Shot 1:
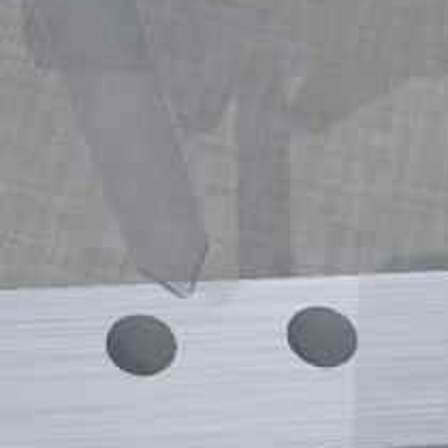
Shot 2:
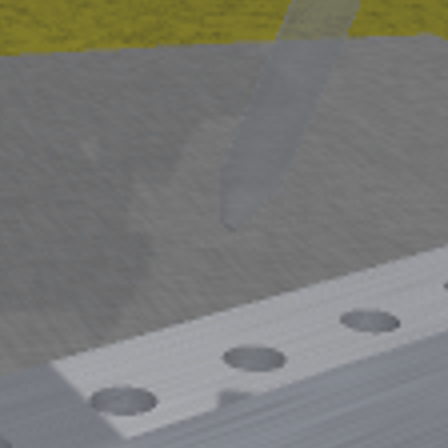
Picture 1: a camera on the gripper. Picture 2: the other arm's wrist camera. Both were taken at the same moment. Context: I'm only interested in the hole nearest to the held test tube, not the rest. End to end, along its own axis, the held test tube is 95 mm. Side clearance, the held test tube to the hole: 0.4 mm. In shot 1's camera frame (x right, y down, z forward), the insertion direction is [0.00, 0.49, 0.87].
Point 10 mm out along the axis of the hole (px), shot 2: [257, 302]
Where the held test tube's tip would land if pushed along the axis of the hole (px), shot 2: [224, 354]
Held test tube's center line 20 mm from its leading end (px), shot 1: [148, 188]
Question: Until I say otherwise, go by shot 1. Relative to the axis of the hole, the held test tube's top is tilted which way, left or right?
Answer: Left
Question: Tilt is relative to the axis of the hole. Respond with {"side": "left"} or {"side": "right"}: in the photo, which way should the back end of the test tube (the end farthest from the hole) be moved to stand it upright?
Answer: {"side": "right"}
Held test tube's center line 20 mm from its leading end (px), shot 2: [277, 115]
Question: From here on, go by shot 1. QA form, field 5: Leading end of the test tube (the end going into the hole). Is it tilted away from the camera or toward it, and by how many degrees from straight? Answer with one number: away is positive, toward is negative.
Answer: -3°
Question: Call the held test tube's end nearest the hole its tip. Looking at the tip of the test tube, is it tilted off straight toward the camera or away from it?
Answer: Toward
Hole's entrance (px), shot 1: [141, 344]
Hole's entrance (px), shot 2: [254, 358]
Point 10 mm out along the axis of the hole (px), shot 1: [148, 310]
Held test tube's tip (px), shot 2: [229, 228]
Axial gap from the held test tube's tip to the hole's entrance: 22.1 mm
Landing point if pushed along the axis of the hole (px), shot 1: [163, 369]
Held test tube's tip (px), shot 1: [184, 290]
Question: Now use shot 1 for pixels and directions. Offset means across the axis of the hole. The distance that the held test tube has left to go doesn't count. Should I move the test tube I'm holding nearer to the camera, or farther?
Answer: I should move it farther.
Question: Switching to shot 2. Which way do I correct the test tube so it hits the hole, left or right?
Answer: right
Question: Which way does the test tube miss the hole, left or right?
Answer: left
